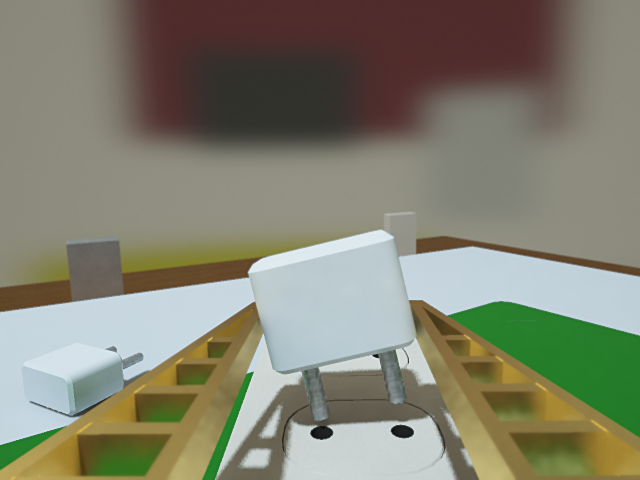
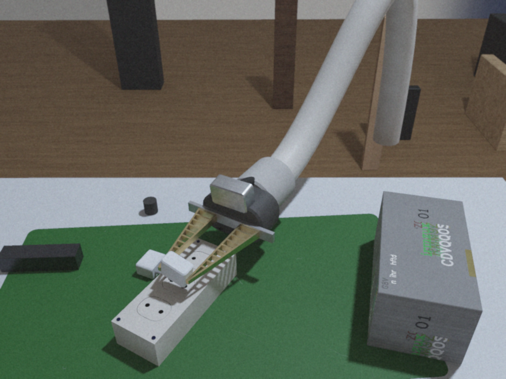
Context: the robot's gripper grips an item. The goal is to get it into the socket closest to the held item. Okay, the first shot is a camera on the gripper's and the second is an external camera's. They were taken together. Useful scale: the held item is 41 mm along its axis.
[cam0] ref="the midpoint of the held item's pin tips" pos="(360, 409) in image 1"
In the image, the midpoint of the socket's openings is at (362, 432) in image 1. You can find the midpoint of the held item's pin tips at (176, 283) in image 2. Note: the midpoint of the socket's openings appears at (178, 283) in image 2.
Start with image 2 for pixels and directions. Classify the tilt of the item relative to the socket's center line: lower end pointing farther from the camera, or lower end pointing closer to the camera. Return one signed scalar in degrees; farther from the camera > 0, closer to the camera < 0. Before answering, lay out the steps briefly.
Lower end at (176, 283)
30 mm back along its center line: (177, 268)
If it were straight, that would be at (173, 263)
The difference has a component of 4.0 px closer to the camera
At about 0.62 px/mm, that's 4.0 / 0.62 = 6.5 mm
Its top leans asin(6.5 / 30) = 13° that way, so its lower end points farther from the camera
Final answer: 13

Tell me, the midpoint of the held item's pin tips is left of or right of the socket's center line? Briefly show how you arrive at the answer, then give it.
Lower end at (176, 283), socket at (178, 283)
Gap along the axis ≈ 3.7 mm
Pushed straight in, it lands at (176, 285)
Its miss has a component of 2.0 px left
Scale that way ≈ 0.88 px/mm
Offset = 2.0 / 0.88 = 2.3 mm
Final answer: left

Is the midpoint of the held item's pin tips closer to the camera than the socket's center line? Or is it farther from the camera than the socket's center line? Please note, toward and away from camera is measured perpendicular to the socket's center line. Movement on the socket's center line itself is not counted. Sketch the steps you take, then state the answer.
Image 2: lower end at (176, 283), socket at (178, 283)
Image 1: lower end at (360, 409), socket at (362, 432)
Let g be the gap along the axis, d the offset away from image 2's camera, and s the offset to the right in image 2
s ≈ -2.3 mm
In image 2 it looks 0.7 mm out along the axis: 0.71 g + 0.71 d = 0.7
In image 1 it looks 5.0 mm out along the axis: 0.84 g - 0.36 d - 0.4 s = 5.0
Solving: g = 3.7 mm, d = -2.7 mm
Final answer: closer

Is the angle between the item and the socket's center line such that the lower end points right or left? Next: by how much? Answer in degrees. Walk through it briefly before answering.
Lower end at (176, 283)
30 mm back along its center line: (177, 268)
If it were straight, that would be at (173, 263)
The difference has a component of 2.8 px right
At about 0.92 px/mm, that's 2.8 / 0.92 = 3.0 mm
Its top leans asin(3.0 / 30) = 6° that way, so its lower end points left
Final answer: left, 6°
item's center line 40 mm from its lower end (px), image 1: (321, 249)
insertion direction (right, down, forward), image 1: [0.01, 0.99, 0.15]
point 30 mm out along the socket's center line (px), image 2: (175, 264)
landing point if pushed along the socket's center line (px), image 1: (360, 423)
